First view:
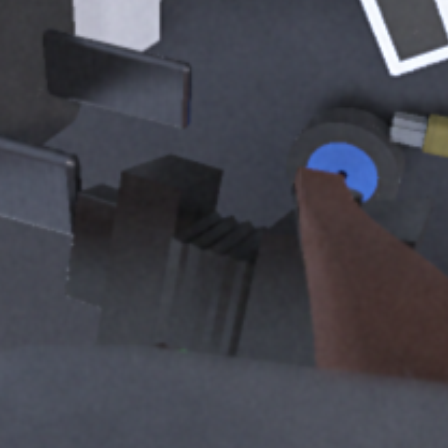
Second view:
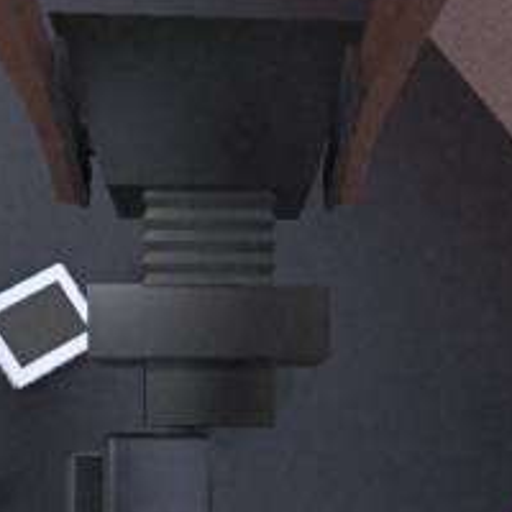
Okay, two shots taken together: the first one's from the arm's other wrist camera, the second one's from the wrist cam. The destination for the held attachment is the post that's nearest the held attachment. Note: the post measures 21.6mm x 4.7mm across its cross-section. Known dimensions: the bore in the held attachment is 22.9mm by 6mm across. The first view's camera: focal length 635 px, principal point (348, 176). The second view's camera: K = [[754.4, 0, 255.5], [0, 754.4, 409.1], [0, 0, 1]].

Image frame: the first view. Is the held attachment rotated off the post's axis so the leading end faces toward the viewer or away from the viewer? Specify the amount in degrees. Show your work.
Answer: If it were straight, the held attachment would be seen about 64° from end-on
It's seen about 60° from end-on
Its tail end leans 64 - 60 = 4° toward the viewer, so its leading end points away from the viewer
Answer: 4° away
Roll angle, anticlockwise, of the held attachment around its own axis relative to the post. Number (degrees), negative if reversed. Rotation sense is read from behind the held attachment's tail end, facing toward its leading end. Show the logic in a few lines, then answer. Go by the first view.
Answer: Across its leading end, its midline runs from (76, 289) to (89, 186)
Matched to the post, that would run from (86, 281) to (78, 193)
So it's rolled about 17° clockwise
Answer: -17
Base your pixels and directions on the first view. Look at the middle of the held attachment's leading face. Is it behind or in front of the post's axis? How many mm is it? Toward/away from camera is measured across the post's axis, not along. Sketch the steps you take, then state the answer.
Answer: The first view: leading end at (82, 239), post at (79, 197)
The second view: leading end at (210, 427), post at (157, 433)
Let g be the gap along the axis, d the offset away from the first view's camera, and s the offset downward in the first view
s ≈ 8.8 mm
In the first view it looks 3.5 mm out along the axis: 0.89 g + 0.46 d - 0.01 s = 3.5
In the second view it looks 1.1 mm out along the axis: 1.0 g - 0.07 d + 0.04 s = 1.1
Solving: g = 1.1 mm, d = 5.6 mm
Answer: 5.6 mm behind
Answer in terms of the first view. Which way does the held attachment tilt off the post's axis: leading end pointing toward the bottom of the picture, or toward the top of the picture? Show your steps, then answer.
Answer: Leading end at (82, 239)
50 mm back along its center line: (286, 307)
If it were straight, that would be at (291, 297)
The difference has a component of 10.5 px toward the bottom of the picture
At about 4.69 px/mm, that's 10.5 / 4.69 = 2.2 mm
Its tail end leans asin(2.2 / 50) = 3° that way, so its leading end points toward the top of the picture
Answer: up
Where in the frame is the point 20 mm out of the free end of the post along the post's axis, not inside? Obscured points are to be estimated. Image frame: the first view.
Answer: (163, 220)
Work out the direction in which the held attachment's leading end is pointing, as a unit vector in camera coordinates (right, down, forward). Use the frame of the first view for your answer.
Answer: [-0.95, -0.28, 0.17]
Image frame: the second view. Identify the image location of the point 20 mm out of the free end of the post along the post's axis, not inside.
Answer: (156, 333)
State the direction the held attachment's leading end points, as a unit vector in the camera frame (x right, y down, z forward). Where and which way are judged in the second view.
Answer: [0.01, 1.00, -0.04]
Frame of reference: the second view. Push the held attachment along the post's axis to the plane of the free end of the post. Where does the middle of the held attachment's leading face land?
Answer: (210, 433)
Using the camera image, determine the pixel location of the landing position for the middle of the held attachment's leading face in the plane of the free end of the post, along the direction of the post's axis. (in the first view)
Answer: (78, 238)
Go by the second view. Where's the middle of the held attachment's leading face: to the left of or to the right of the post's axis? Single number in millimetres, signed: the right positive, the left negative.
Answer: 10.3
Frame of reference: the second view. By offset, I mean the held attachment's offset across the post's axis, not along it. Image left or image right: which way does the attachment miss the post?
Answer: Image right
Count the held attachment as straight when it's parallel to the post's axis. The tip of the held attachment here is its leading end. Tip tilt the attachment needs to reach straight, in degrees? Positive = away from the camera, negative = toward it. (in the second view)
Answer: -4°
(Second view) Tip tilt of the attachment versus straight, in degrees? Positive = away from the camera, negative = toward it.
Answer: +4°
